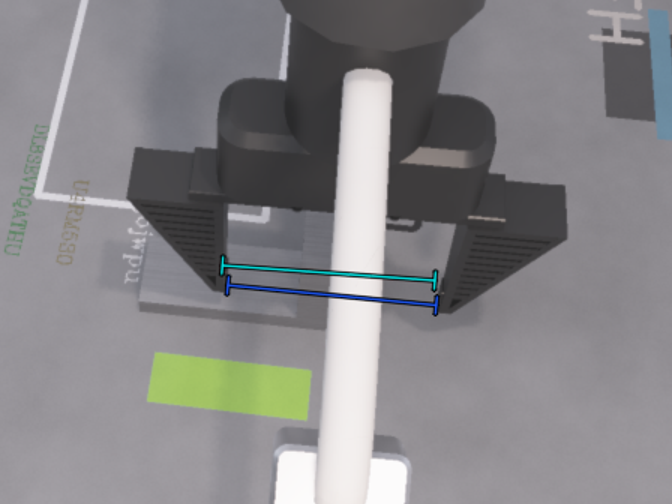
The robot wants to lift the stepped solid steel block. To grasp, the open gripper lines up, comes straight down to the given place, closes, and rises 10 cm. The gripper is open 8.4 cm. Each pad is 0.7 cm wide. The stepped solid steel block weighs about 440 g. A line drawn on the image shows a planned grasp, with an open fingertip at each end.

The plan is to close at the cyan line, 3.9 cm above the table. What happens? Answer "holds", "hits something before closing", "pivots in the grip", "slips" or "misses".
holds
